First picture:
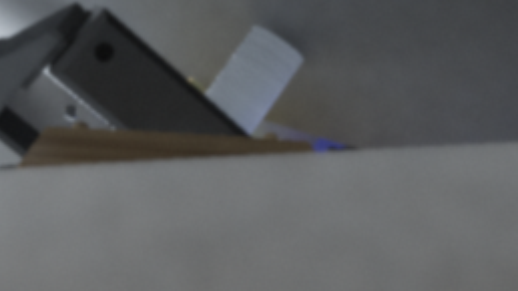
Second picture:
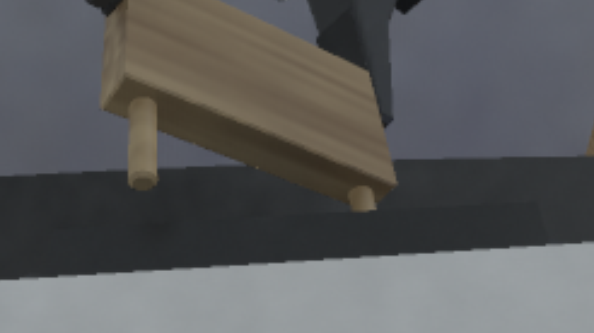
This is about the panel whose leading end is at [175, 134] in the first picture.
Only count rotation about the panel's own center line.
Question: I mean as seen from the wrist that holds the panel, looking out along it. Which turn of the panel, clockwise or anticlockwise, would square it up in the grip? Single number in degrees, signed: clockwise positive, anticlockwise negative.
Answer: -7
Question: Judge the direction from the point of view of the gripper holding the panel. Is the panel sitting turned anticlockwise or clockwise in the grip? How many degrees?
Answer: Clockwise, 7°
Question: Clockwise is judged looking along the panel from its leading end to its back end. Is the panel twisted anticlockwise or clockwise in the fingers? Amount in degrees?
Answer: Anticlockwise, 7°
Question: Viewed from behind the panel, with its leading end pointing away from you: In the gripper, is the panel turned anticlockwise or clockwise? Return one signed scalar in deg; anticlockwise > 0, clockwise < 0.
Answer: -7
